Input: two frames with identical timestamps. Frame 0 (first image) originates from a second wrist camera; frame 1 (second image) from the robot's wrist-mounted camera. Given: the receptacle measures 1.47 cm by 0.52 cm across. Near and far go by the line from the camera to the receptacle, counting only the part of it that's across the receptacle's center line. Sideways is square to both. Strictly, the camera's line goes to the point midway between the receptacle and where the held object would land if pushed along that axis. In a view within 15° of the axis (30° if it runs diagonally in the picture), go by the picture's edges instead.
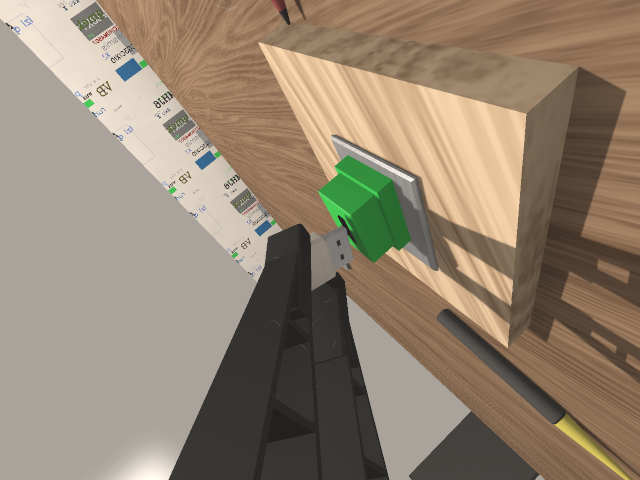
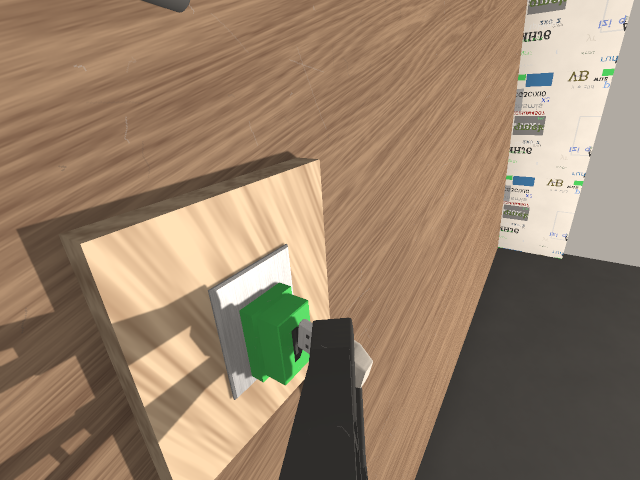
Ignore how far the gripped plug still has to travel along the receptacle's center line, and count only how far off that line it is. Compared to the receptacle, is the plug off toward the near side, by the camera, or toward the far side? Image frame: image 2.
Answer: Toward the near side, 4 mm.
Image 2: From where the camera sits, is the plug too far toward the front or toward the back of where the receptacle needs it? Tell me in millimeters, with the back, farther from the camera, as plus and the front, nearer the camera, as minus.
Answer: -4 mm
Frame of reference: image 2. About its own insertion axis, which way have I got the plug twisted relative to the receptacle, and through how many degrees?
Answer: Counterclockwise, through 9 degrees.
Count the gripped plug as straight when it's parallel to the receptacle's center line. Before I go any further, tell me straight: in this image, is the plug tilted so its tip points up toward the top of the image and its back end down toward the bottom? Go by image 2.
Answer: Yes
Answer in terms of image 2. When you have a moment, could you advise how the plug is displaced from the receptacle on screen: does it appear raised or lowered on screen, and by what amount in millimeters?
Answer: Raised, 4 mm
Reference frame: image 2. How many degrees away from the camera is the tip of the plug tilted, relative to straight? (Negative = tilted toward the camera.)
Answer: -13°
